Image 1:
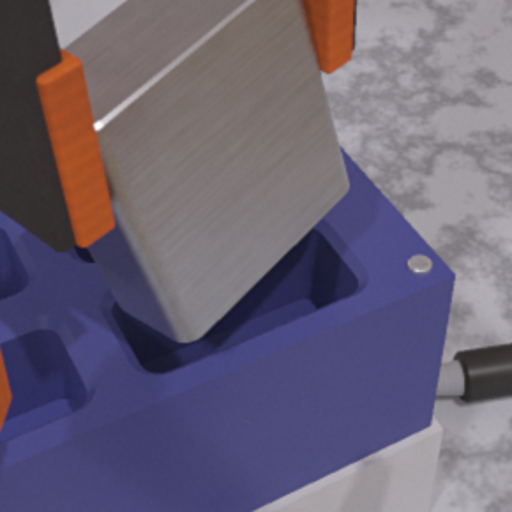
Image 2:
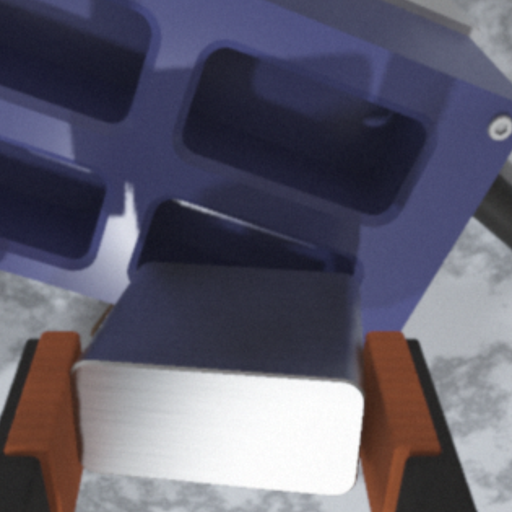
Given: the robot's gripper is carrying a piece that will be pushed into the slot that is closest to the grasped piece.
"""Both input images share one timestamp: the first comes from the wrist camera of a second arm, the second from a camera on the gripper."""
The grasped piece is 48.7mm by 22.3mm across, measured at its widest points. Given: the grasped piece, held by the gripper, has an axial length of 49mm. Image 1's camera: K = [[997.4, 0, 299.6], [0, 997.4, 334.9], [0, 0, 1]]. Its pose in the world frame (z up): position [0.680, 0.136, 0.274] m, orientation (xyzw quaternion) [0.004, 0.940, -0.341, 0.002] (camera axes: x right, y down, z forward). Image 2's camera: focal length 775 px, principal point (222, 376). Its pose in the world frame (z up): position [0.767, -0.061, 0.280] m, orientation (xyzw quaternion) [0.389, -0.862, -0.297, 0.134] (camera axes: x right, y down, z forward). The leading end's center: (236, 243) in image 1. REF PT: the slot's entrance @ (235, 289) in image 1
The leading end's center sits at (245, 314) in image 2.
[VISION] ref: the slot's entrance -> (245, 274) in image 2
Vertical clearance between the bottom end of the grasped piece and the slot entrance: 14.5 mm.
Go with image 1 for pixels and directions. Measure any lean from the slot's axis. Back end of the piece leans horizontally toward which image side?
Left
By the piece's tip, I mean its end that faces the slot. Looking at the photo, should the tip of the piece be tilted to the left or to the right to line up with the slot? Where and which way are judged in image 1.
To the left.
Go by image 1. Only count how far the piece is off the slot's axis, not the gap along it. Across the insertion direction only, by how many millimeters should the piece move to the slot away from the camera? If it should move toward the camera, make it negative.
+1.4 mm
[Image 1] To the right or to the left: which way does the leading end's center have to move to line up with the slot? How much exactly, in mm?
0.9 mm left
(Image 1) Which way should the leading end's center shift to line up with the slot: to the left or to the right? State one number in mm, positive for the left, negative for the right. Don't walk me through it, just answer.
0.9
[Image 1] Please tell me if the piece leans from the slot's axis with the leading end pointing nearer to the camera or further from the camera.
Nearer
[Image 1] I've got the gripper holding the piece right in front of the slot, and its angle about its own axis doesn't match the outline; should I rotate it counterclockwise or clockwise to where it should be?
Rotate it 20° clockwise.
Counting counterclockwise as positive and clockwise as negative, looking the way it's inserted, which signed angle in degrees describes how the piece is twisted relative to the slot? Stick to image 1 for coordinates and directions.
20°
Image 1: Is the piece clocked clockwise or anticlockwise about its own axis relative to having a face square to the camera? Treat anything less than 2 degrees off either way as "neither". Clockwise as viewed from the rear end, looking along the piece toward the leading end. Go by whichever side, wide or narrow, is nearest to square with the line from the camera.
Anticlockwise
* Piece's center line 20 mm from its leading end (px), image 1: (206, 165)
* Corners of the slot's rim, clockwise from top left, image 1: (103, 296), (312, 215), (366, 282), (147, 373)
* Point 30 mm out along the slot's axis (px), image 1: (226, 178)
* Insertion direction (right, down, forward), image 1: [0.01, 0.64, 0.77]
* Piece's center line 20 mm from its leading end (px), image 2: (234, 354)
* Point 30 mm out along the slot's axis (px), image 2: (249, 349)
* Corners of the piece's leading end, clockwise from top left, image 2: (138, 262), (359, 275), (350, 365), (142, 350)
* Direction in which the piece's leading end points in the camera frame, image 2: [0.14, -0.46, 0.88]
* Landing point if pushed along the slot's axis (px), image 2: (244, 280)
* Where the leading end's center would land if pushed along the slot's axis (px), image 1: (240, 294)
